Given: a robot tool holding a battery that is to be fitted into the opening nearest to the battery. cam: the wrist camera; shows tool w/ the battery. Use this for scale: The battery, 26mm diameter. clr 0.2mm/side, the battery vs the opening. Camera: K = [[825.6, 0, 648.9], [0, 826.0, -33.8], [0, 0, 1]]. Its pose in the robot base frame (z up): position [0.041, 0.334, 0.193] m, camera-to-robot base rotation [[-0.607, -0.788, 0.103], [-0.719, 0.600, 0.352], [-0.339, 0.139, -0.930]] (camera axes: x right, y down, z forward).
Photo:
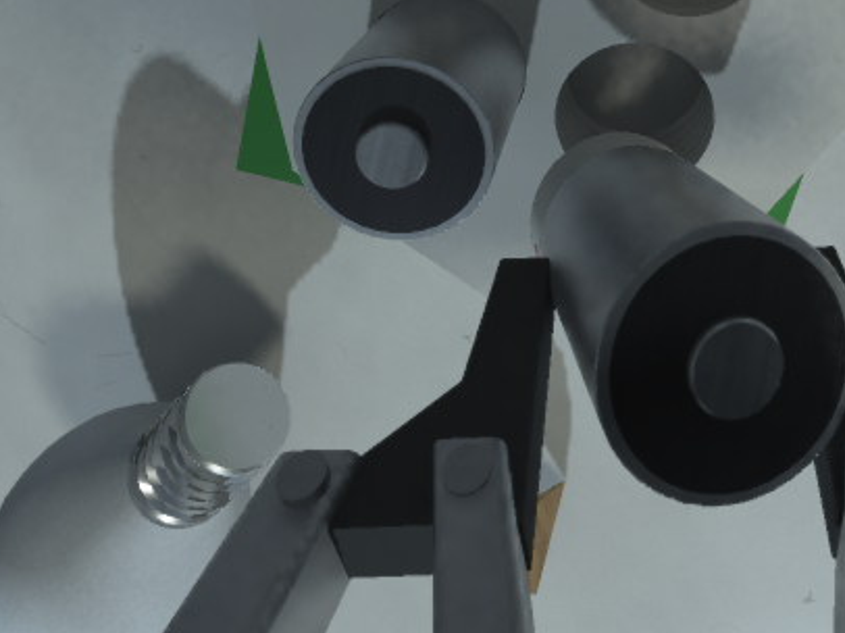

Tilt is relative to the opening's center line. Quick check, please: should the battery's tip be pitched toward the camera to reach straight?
Yes
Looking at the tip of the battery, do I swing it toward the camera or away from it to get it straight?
Toward
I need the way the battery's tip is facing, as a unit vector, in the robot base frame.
[0.23, 0.54, -0.81]
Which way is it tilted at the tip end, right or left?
left
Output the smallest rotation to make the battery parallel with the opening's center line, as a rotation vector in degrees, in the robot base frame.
[-20, -2, -7]
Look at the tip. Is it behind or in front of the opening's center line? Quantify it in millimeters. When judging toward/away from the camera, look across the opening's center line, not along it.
10 mm behind
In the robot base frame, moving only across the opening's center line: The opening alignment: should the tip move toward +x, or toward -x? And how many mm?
5 mm +x
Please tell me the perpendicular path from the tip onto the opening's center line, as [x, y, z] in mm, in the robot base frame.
[5.4, -8.3, 0.0]
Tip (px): [616, 218]
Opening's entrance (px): [634, 118]
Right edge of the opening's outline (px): [714, 120]
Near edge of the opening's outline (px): [637, 42]
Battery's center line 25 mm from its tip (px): [660, 273]
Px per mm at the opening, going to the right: 6.1
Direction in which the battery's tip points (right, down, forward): [-0.25, 0.03, 0.97]
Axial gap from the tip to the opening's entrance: 15 mm
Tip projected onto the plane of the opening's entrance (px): [618, 170]
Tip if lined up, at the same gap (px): [634, 160]
